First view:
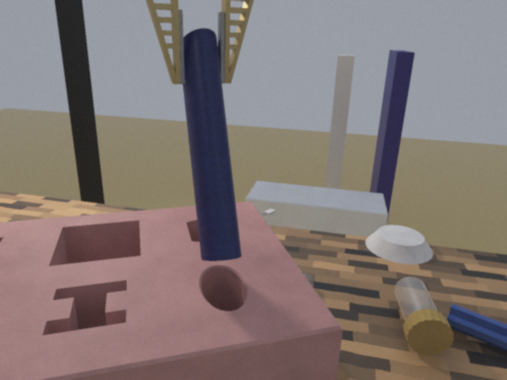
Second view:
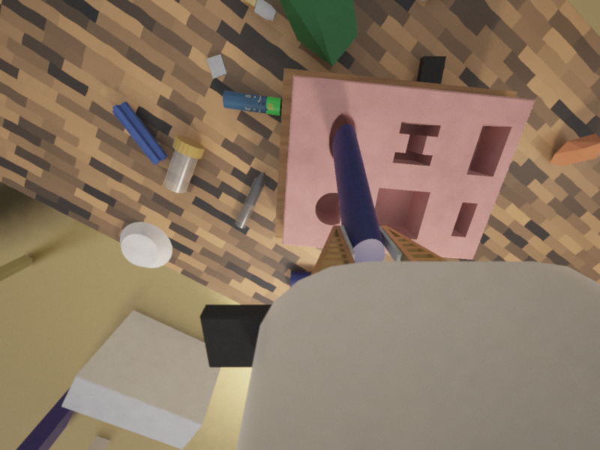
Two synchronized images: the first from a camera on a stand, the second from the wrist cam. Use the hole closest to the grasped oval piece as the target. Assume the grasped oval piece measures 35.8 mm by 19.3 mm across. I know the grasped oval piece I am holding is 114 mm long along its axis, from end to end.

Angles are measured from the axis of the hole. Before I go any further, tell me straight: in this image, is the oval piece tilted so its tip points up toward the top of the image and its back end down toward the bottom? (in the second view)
Yes
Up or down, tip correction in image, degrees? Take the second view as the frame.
Down 26°
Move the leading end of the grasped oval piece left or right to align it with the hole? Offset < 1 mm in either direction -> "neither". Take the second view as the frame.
neither
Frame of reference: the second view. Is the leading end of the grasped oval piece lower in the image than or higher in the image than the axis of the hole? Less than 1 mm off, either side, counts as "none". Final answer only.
Lower
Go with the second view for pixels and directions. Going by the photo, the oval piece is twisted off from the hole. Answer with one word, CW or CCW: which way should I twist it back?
CW
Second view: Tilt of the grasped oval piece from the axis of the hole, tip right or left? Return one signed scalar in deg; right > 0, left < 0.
1
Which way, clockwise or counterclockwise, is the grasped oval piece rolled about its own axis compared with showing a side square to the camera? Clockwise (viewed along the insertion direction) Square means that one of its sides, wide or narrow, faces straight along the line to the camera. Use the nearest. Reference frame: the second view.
Clockwise
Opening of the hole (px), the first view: [223, 286]
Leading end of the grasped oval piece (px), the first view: [221, 257]
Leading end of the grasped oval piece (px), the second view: [344, 145]
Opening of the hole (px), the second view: [342, 137]
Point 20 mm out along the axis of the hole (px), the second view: [346, 139]
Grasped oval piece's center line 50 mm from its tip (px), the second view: [351, 183]
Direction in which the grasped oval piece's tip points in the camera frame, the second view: [0.02, -0.75, 0.66]
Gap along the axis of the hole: 14.1 mm
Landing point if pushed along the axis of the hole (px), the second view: [341, 143]
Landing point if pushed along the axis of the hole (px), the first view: [221, 280]
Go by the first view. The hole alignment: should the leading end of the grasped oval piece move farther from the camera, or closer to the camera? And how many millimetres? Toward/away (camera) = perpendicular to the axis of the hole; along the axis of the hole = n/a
Closer, 4.7 mm
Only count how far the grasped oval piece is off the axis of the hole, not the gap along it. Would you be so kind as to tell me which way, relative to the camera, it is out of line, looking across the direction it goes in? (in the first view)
Away from the camera
